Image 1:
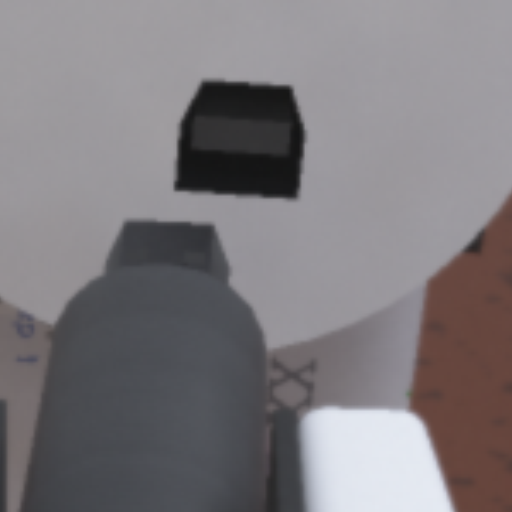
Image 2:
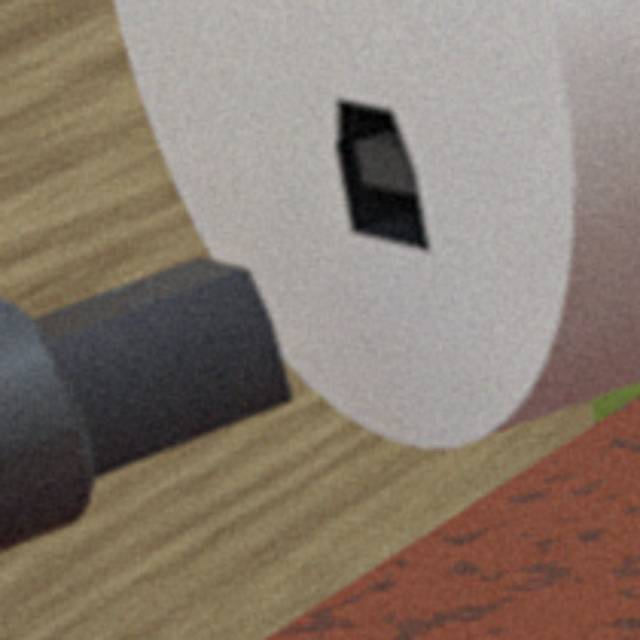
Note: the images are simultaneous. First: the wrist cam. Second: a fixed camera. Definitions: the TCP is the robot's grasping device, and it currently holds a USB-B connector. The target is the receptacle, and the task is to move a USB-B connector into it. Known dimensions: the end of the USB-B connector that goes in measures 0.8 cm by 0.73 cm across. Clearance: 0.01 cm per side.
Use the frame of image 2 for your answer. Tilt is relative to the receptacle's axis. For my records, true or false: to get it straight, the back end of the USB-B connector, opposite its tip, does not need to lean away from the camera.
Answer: True
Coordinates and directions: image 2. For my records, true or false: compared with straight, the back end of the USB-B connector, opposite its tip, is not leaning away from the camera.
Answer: False
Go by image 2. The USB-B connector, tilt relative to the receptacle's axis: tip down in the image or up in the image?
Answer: up
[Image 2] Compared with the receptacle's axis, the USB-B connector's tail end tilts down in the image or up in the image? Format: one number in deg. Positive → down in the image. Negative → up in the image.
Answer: +3
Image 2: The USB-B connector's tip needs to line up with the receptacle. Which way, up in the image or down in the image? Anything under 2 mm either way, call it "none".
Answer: up
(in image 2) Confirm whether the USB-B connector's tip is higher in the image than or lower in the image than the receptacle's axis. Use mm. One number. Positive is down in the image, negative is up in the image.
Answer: +5.5
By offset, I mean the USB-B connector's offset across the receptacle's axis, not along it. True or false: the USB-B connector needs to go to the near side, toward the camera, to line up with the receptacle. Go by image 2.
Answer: True
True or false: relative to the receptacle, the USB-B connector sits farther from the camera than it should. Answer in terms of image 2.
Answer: True
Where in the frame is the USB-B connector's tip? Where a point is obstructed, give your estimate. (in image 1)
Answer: (167, 273)
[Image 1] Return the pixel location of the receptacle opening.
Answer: (241, 139)
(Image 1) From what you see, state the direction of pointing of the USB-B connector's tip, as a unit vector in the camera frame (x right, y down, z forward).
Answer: [0.06, -0.56, 0.83]
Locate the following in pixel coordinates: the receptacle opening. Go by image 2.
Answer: (377, 173)
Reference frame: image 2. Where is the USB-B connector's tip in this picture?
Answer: (244, 325)
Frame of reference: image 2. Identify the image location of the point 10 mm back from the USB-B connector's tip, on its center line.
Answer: (71, 391)
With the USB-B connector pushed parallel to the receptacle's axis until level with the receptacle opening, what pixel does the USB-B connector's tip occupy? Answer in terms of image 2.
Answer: (360, 288)
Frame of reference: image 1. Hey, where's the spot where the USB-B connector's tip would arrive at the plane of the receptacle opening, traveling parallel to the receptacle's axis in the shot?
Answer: (167, 235)
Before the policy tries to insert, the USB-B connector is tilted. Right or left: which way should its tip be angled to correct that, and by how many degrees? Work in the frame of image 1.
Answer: Left, 3 degrees
